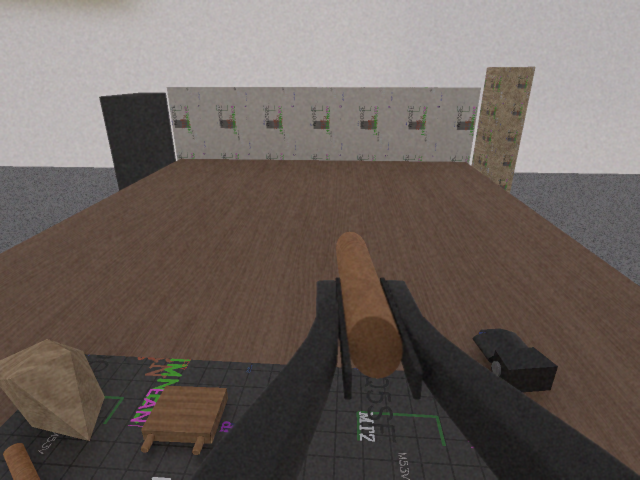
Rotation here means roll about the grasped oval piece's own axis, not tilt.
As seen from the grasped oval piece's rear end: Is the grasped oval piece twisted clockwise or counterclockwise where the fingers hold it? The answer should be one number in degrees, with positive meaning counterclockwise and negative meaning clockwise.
+15
